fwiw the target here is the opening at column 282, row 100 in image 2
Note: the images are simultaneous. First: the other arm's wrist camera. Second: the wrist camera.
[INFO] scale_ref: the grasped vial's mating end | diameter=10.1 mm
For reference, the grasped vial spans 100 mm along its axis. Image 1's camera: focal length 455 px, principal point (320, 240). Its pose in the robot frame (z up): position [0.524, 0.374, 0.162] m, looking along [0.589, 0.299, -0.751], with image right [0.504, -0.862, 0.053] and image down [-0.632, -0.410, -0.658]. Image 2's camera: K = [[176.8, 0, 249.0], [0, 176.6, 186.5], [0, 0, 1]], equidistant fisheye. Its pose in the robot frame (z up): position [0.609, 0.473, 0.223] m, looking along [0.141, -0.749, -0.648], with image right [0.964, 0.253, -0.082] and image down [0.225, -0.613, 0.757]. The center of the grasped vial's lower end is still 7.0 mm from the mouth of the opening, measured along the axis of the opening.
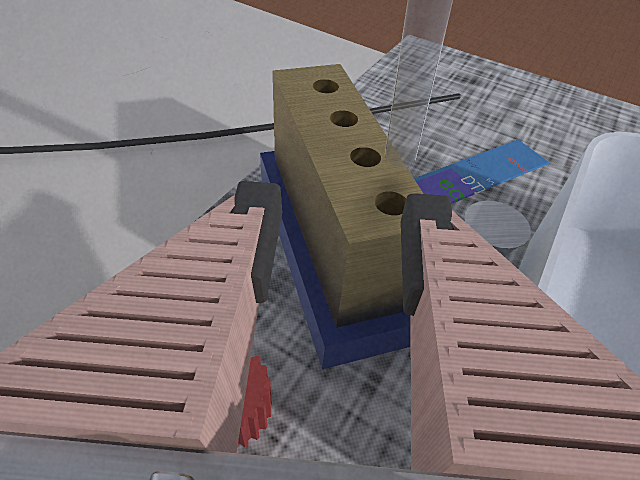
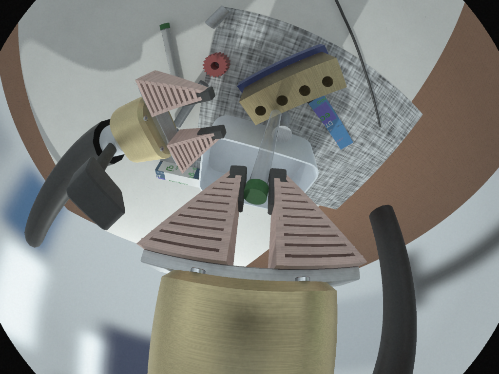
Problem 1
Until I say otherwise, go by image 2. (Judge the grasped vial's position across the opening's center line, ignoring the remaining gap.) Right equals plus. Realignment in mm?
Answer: 7.4 mm
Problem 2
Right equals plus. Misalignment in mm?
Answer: -7.4 mm
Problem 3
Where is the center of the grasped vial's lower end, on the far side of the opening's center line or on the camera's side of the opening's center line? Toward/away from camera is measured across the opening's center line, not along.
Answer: Far side
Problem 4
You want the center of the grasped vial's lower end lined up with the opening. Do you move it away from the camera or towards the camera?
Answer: Towards
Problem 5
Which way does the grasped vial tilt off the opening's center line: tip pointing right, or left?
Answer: Right
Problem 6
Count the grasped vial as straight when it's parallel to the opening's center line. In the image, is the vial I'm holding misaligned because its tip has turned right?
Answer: Yes
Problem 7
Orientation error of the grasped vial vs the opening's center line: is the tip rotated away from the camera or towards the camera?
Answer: Away
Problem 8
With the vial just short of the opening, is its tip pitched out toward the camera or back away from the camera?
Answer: Back away from the camera
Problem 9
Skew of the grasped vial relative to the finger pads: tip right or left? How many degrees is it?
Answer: Right, 8°
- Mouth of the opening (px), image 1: (365, 156)
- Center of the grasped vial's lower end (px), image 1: (400, 156)
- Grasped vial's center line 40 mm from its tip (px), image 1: (422, 41)
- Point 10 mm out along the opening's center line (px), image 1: (369, 132)
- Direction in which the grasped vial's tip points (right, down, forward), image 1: [0.01, 0.56, 0.83]
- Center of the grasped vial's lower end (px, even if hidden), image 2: (276, 114)
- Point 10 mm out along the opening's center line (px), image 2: (283, 104)
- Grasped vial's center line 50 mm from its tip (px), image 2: (268, 142)
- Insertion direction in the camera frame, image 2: [0.08, -0.76, 0.65]
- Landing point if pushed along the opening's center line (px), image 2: (275, 111)
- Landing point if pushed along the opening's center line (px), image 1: (396, 173)
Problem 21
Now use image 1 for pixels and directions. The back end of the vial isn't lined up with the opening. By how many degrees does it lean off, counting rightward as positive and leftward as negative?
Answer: -2°
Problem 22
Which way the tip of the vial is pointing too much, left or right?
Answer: It points too much to the right.
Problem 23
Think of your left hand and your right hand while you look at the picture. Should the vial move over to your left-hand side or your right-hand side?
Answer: It should move over to the left-hand side.
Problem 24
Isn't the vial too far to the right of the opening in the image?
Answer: Yes
